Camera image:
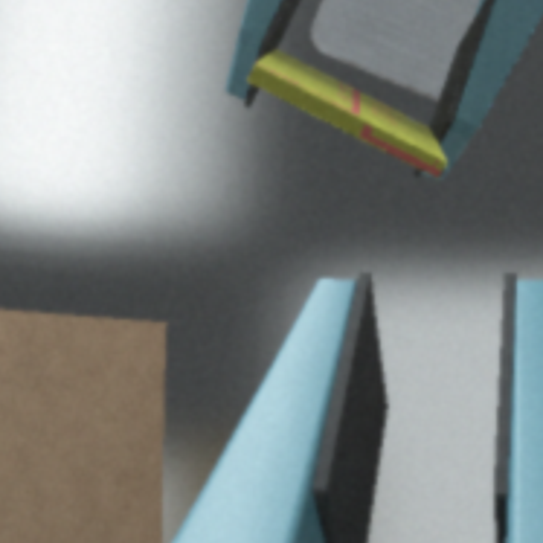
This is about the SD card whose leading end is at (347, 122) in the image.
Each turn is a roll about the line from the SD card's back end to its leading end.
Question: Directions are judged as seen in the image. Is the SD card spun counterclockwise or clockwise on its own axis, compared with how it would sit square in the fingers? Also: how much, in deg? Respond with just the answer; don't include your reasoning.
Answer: Clockwise, 5 degrees
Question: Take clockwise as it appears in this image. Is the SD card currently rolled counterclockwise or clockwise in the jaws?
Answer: Clockwise
